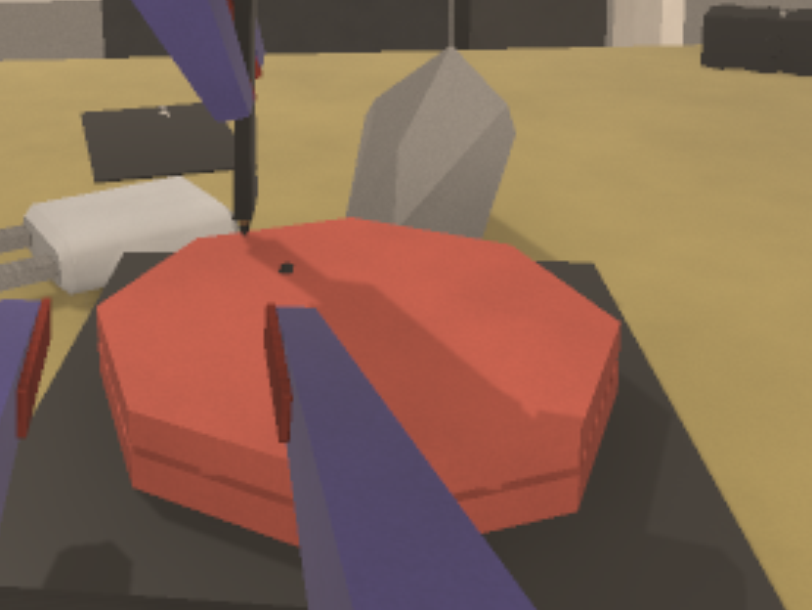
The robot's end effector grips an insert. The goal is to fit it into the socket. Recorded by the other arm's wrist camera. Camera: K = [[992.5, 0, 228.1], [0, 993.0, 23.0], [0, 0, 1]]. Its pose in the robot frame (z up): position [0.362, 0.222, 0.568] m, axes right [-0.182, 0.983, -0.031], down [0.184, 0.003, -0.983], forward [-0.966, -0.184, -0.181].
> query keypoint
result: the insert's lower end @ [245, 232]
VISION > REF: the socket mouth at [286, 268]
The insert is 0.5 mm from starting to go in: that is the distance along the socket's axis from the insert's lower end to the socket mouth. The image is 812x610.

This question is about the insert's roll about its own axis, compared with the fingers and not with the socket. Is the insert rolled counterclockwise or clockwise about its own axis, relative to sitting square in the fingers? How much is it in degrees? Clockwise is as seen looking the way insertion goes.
Unclear from this view: somewhere between 41° clockwise and 15° counterclockwise. A closer look or another angle would help.
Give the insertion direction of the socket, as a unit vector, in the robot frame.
[0.00, 0.00, -1.00]
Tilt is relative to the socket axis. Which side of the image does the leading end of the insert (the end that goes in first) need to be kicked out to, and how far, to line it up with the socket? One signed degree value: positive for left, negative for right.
-2°
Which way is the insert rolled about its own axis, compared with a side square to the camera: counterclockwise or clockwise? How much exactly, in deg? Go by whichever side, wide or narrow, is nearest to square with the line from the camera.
Can't tell exactly from this view: somewhere between 31° clockwise and 25° counterclockwise. I'd look again from closer, or from another side.
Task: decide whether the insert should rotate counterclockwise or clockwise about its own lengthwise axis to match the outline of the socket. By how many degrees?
Can't tell exactly from this view: somewhere between 4° clockwise and 51° counterclockwise. A closer look or another angle would help.
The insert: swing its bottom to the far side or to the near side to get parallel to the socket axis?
Near side
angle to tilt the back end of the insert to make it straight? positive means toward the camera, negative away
-20°
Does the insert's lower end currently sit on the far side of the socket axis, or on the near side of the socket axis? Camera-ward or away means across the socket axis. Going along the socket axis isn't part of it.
Far side
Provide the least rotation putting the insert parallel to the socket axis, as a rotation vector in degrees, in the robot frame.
[5, -19, 0]
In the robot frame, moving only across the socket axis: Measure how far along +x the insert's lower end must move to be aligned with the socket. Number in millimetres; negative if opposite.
15
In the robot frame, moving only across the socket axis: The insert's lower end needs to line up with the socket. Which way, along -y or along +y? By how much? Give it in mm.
+y, 10 mm
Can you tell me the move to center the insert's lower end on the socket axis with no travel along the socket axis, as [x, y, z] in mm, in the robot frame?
[15.2, 10.4, 0.0]
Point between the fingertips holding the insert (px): [243, 91]
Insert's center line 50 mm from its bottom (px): [245, 21]
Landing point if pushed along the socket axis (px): [245, 235]
